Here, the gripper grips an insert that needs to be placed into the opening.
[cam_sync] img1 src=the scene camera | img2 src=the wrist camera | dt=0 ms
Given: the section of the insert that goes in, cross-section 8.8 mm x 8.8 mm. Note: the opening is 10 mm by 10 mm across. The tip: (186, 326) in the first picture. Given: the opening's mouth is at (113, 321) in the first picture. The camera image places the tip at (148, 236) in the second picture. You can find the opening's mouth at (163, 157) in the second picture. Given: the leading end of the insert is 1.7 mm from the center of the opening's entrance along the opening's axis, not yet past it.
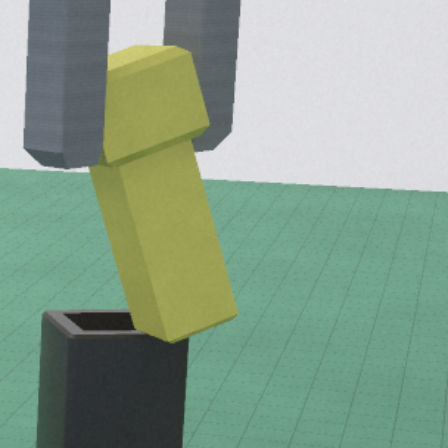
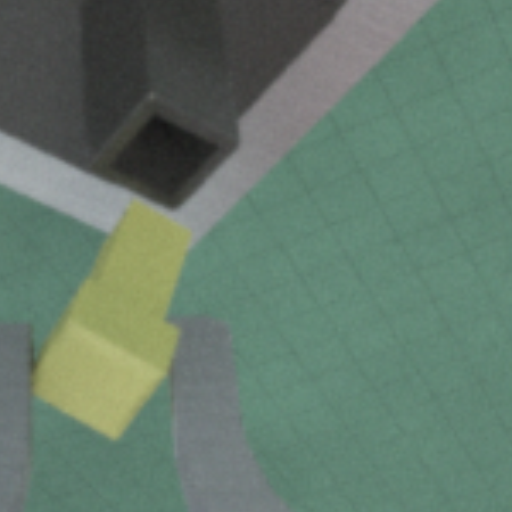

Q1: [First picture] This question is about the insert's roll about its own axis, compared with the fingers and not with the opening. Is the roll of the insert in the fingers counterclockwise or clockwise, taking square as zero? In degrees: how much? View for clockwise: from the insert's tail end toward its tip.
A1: Clockwise, 29 degrees
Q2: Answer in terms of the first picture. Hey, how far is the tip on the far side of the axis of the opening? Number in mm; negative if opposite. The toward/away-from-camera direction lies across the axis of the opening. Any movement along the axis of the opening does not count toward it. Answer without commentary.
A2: -8.7
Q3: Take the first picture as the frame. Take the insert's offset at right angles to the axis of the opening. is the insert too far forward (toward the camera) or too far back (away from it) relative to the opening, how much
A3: too far forward, 8.7 mm
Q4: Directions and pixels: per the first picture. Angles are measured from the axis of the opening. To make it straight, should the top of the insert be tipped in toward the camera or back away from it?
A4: It should be tipped 5 degrees back away from the camera.
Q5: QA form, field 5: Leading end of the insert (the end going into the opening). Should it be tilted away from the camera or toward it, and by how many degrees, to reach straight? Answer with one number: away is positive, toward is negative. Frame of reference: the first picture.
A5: -5°
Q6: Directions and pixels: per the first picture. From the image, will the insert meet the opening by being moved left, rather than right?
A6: Yes
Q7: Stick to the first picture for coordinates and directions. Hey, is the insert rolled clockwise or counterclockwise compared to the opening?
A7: Counterclockwise
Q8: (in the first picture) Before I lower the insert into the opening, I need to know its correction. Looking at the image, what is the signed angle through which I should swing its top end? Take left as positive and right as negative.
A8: -18°
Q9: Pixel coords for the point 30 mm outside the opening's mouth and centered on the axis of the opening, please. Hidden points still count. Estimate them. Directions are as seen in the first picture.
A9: (127, 68)
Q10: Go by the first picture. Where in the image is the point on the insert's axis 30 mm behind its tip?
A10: (116, 74)
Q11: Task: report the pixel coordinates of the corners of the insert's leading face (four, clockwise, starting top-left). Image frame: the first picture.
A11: (142, 332), (201, 309), (232, 319), (171, 343)
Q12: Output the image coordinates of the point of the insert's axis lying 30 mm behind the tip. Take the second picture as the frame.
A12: (94, 378)
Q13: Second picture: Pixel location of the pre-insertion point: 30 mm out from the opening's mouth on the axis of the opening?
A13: (181, 337)
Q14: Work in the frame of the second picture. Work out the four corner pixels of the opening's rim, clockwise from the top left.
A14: (154, 113), (220, 147), (172, 198), (107, 166)
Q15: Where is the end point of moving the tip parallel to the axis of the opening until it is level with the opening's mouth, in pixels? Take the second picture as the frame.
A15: (147, 226)
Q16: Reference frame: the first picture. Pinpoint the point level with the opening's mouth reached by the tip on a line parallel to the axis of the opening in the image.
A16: (186, 341)
